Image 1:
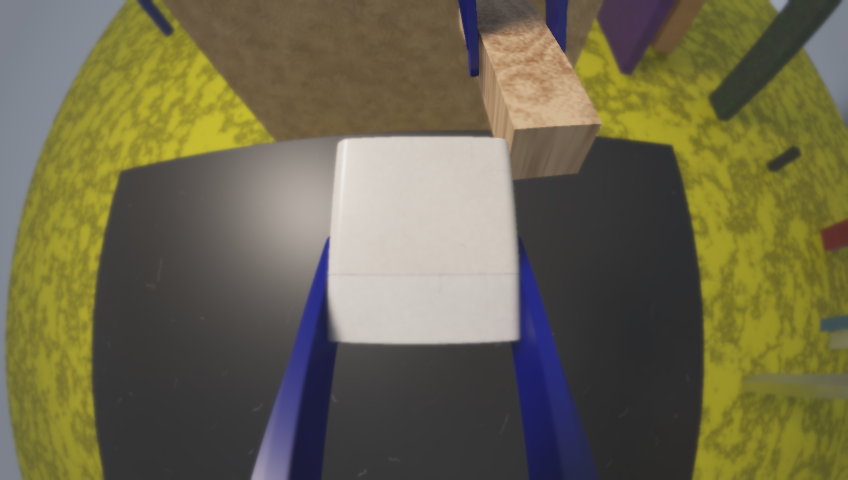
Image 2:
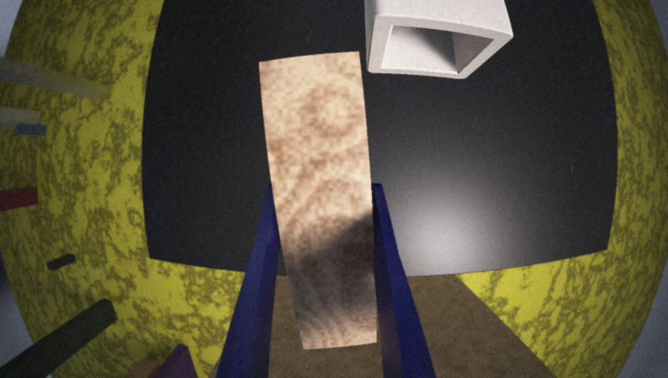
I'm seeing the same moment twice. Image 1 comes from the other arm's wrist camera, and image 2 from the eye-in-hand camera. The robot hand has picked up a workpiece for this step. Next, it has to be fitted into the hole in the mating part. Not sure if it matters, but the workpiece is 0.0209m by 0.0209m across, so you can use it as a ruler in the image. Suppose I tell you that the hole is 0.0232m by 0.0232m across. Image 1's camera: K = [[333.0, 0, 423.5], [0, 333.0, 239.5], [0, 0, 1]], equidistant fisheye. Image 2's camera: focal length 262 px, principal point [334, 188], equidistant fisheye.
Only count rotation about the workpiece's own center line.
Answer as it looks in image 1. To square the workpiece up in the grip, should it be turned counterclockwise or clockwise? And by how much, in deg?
0°
